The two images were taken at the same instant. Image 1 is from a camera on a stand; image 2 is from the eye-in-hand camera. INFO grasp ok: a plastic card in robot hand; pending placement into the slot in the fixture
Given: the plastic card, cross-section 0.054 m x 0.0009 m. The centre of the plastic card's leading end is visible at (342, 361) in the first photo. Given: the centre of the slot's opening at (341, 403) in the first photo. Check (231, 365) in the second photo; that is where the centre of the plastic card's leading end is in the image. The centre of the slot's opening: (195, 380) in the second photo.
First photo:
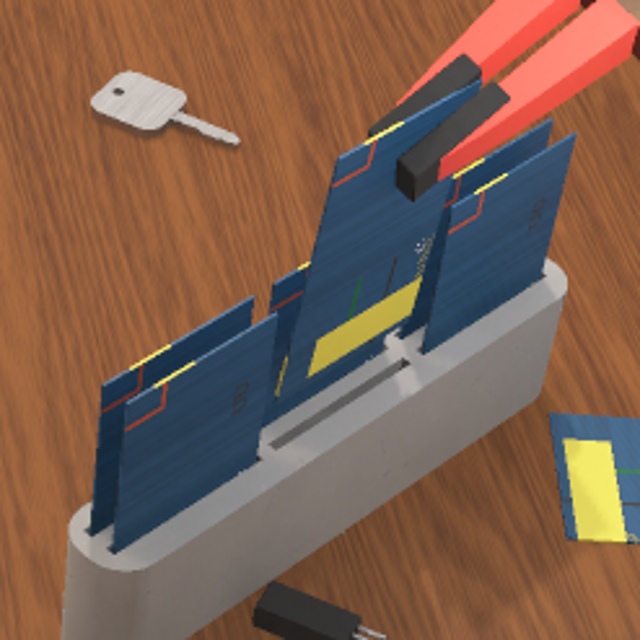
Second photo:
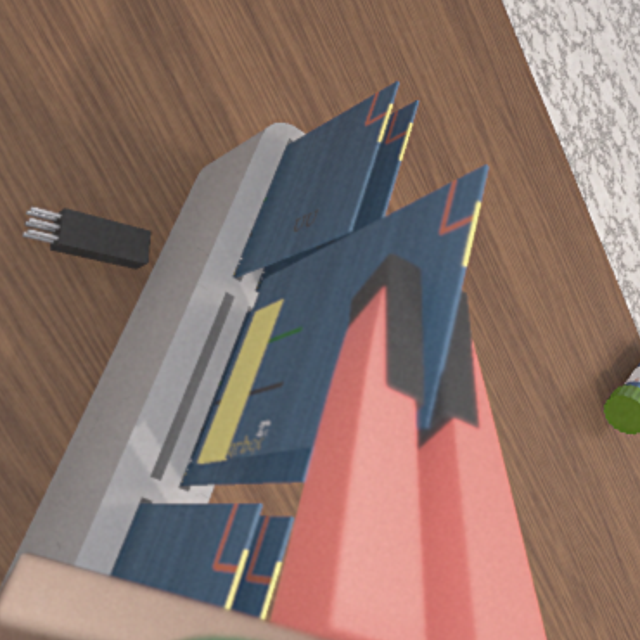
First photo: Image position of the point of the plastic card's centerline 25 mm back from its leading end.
(360, 295)

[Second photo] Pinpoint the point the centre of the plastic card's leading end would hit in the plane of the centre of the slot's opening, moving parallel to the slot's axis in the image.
(200, 373)

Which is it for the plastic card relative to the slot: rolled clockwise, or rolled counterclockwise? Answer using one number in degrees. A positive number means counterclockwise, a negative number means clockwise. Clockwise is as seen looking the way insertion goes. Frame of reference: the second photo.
0

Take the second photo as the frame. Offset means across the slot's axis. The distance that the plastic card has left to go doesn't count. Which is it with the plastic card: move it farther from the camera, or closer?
Move it closer to the camera, 1.8 mm.

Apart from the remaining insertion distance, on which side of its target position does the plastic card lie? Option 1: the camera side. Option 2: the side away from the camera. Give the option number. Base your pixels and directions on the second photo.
2

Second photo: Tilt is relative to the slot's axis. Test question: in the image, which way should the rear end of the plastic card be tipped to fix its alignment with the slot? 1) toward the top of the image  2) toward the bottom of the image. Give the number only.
2

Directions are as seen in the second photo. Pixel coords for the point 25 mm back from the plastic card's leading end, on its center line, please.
(280, 347)

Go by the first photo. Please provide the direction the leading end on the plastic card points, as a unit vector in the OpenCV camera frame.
[-0.15, 0.63, 0.77]

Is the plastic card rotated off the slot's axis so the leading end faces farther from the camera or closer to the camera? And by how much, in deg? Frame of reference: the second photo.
4 deg farther

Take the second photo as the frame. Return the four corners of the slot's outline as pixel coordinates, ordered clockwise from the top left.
(226, 291), (234, 297), (161, 481), (150, 476)

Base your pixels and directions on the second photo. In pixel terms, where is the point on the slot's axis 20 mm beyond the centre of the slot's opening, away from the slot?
(234, 370)

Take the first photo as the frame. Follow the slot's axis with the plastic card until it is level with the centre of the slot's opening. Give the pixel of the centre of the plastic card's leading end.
(334, 405)

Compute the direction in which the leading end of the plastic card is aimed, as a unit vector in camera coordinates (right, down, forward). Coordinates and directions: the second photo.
[-0.65, 0.23, 0.72]

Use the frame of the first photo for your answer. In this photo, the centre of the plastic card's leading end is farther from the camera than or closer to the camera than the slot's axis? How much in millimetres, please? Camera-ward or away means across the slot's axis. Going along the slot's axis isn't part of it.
1.6 mm closer

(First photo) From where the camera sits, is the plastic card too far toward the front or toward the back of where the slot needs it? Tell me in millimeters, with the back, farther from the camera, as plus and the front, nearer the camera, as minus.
-1.6 mm

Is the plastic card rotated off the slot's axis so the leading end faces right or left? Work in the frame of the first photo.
left

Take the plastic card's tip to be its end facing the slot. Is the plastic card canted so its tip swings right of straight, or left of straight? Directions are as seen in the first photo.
Left
